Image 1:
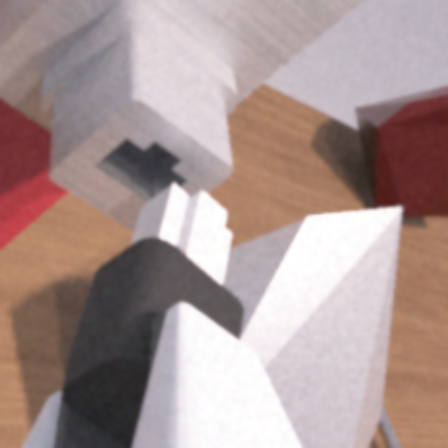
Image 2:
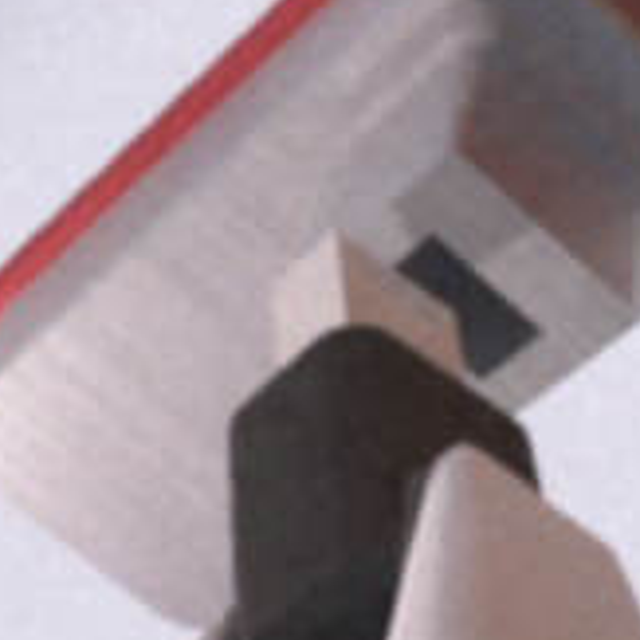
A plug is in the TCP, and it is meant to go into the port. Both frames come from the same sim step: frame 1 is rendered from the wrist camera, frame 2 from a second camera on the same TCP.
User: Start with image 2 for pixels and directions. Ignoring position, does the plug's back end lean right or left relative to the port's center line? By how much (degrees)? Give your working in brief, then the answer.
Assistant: Tip at [363, 298]
20 mm back along its center line: [387, 486]
If it were straight, that would be at [321, 471]
The difference has a component of 67.2 px right
At about 15.71 px/mm, that's 67.2 / 15.71 = 4.3 mm
Its back end leans asin(4.3 / 20) = 12° that way, so its tip points left
Answer: Right, 12°
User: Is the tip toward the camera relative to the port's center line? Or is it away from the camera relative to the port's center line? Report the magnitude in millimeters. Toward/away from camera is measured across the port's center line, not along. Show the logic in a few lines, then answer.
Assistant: Image 2: tip at [363, 298], port at [457, 309]
Image 1: tip at [186, 219], port at [141, 173]
Let g be the gap along the axis, d the offset away from image 2's camera, and s the offset to the right in image 2
s ≈ -6.9 mm
In image 2 it looks 0.4 mm out along the axis: 0.56 g + 0.83 d + 0.03 s = 0.4
In image 1 it looks 6.6 mm out along the axis: 0.66 g - 0.74 d - 0.13 s = 6.6
Solving: g = 5.4 mm, d = -2.9 mm
Answer: Toward, 2.9 mm
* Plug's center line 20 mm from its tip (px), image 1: [163, 319]
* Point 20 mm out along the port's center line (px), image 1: [144, 276]
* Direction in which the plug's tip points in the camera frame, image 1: [0.18, -0.68, 0.71]
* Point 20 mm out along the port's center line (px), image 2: [428, 476]
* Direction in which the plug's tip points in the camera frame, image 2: [-0.09, -0.64, 0.77]
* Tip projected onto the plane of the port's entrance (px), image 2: [373, 257]
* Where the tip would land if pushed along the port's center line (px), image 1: [185, 193]
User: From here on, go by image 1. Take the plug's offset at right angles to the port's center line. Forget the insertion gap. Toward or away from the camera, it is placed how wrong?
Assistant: Too far away from the camera
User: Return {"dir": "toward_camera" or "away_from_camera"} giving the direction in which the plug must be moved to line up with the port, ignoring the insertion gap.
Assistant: {"dir": "toward_camera"}
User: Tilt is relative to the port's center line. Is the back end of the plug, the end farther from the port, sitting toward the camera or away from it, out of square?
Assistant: Toward the camera
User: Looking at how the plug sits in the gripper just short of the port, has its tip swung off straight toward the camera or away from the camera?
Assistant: Its tip has swung 4° away from the camera.
